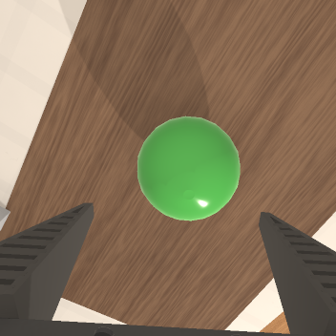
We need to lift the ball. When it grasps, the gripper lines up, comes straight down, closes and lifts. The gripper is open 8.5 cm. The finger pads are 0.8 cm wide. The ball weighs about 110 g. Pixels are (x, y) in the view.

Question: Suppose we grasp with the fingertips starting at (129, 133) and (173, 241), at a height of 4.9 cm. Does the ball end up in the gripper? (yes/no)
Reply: no
